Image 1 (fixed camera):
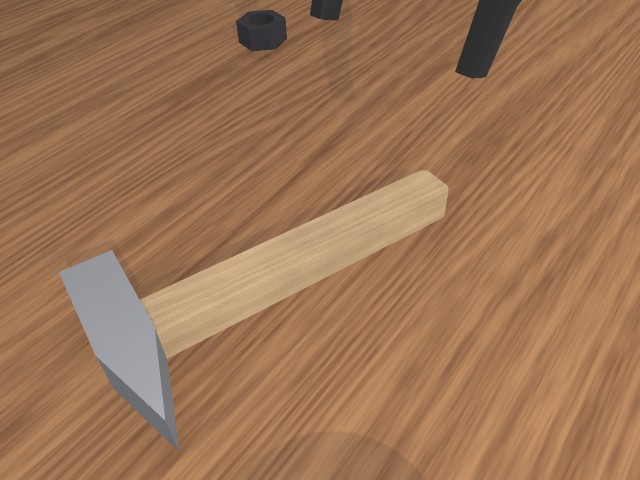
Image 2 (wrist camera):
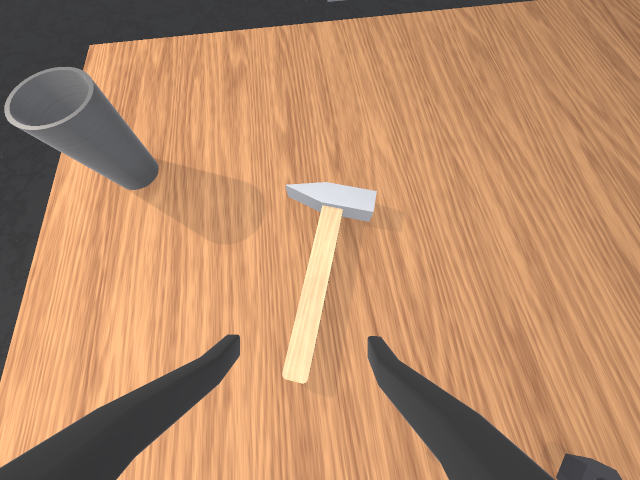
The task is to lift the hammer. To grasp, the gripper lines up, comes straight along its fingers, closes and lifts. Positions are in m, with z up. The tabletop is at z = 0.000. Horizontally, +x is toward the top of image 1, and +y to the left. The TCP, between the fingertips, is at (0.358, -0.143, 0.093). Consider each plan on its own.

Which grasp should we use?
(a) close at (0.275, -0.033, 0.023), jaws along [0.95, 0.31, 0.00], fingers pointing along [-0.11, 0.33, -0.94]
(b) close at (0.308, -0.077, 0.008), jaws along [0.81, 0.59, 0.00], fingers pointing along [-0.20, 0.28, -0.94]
(b)

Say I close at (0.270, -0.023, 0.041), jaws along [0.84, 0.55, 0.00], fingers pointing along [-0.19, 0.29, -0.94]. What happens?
The fingers miss it, and close on air.

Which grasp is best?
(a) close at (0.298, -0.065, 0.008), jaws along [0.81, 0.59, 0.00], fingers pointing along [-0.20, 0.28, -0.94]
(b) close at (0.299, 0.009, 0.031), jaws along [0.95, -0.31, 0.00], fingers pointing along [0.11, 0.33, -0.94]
(a)

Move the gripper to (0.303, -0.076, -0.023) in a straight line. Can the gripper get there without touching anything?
No

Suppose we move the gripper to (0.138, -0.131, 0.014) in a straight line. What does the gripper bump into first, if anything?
The cup

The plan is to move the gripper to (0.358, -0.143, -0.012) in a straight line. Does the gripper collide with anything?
Yes.
